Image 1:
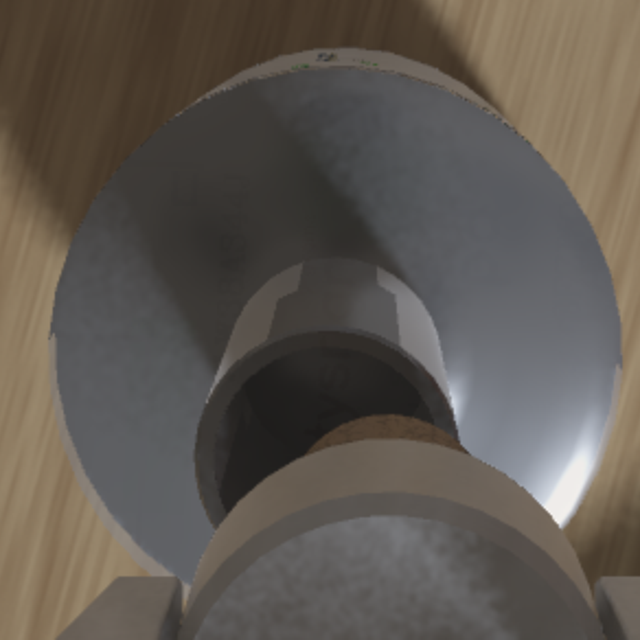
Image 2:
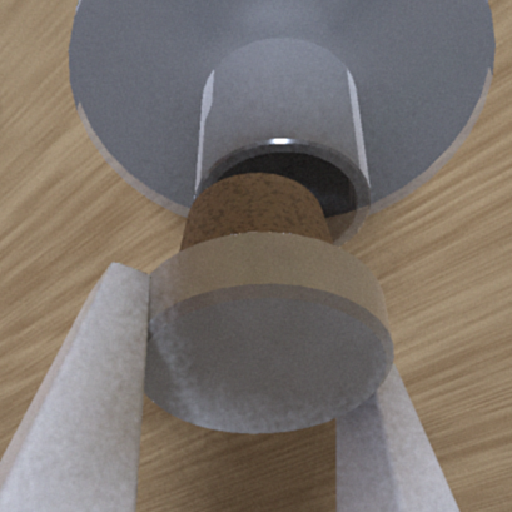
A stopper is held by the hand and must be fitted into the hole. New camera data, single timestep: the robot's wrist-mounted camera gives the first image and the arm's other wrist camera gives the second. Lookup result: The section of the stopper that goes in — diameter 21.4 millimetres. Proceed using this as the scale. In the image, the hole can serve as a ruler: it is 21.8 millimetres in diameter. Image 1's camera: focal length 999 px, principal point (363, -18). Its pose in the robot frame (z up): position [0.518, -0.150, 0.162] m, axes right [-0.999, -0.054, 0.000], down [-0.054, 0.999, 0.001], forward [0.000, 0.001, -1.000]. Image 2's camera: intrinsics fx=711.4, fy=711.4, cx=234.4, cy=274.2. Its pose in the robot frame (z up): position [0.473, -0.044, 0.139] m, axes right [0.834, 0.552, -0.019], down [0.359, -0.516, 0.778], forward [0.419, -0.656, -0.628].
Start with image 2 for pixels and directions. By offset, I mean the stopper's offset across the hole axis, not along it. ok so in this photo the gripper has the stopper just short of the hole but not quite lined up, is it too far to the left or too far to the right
too far to the left
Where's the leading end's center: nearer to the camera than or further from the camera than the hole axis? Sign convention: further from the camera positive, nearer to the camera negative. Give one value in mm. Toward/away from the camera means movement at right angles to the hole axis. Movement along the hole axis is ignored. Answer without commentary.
-4
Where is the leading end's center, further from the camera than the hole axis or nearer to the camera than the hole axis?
nearer
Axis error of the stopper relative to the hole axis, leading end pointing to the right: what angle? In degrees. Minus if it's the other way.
-2
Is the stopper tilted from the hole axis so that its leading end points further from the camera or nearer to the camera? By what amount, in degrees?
further, 1°
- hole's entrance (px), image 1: (327, 460)
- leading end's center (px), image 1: (387, 516)
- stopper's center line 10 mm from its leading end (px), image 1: (389, 589)
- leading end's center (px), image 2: (254, 224)
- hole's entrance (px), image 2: (282, 208)
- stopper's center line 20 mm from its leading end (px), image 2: (260, 346)
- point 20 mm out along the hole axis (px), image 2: (285, 321)
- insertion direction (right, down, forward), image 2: [0.02, -0.78, 0.63]
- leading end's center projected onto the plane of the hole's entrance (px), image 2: (255, 187)
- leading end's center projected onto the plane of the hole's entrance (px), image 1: (386, 476)
